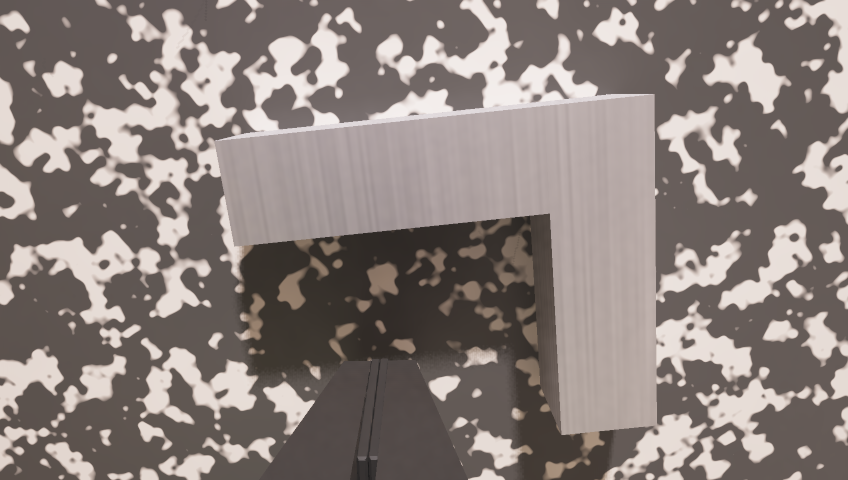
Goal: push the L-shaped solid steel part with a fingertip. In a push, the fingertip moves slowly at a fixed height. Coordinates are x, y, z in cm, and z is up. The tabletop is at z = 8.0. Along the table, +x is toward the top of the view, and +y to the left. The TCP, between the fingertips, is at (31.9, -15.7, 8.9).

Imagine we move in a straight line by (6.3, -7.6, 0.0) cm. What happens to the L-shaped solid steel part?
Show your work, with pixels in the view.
The push goes from (380, 377) to (703, 124).
In the view, it goes mostly right.
The center of mass is at (496, 219).
The push's line passes below the center of mass.
Pushing right, below the center of mass, turns it counterclockwise.
Answer: It slides, and turns counterclockwise by about 45° (seen from above).
